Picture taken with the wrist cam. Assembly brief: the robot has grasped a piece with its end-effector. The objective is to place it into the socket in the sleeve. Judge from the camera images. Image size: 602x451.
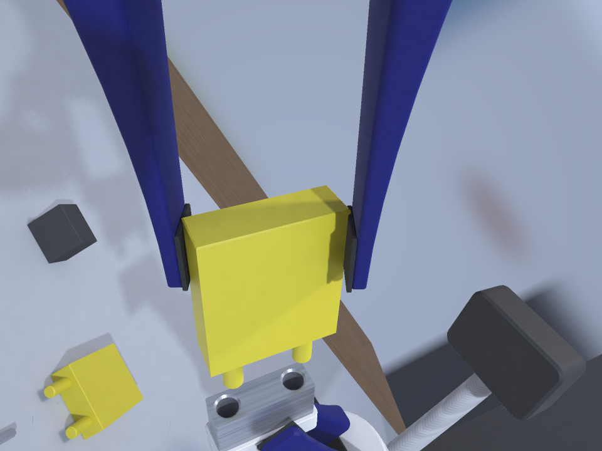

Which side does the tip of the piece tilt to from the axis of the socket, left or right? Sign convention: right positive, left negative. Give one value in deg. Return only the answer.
-1
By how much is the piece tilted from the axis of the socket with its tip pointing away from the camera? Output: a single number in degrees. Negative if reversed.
1
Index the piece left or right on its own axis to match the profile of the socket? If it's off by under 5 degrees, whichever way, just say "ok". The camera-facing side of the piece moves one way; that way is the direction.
ok
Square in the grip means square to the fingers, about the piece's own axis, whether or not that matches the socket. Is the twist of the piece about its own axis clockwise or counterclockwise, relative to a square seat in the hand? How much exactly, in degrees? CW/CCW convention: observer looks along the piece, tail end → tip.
Counterclockwise, 25 degrees
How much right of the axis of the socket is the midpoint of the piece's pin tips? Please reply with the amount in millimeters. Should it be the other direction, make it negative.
2.7
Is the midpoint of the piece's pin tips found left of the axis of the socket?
No
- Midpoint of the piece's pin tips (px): (268, 368)
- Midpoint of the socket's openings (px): (261, 392)
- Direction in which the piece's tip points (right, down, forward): [-0.04, 0.80, 0.60]
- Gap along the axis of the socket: 11.4 mm
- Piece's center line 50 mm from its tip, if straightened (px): (264, 251)
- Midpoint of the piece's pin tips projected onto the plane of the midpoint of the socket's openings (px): (268, 388)
